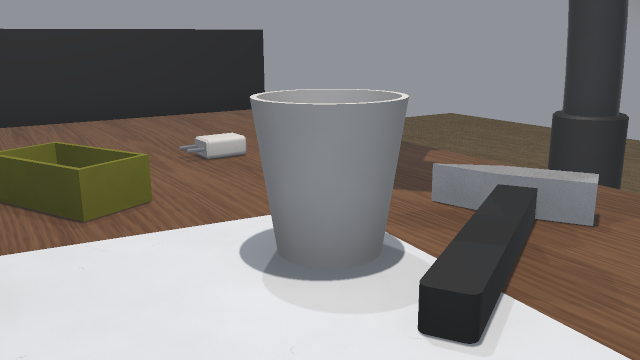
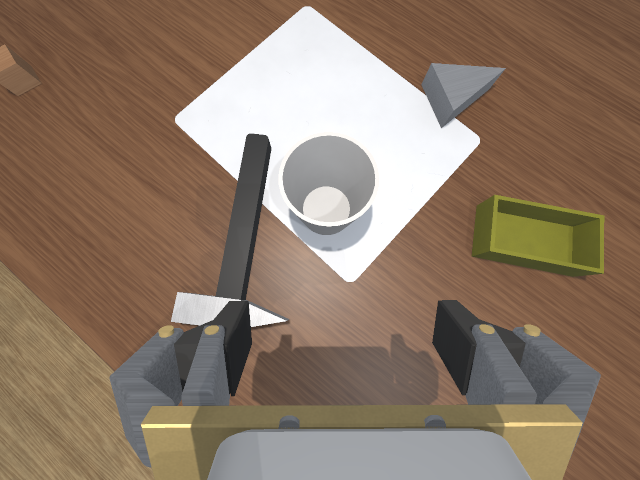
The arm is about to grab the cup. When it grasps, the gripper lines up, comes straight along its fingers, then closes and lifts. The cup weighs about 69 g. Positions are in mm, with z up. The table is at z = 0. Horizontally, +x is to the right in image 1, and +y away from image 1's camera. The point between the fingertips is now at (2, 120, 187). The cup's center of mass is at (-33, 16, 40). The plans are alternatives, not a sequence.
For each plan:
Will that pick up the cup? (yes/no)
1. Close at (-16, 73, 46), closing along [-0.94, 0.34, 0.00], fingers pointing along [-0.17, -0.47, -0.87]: no
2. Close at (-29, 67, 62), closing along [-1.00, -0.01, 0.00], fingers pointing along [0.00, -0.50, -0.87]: no
